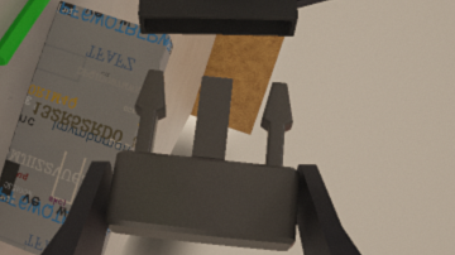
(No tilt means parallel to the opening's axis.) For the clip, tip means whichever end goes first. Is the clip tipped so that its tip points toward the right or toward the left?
Its tip points toward the right.

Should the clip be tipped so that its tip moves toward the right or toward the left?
Its tip should move toward the left.
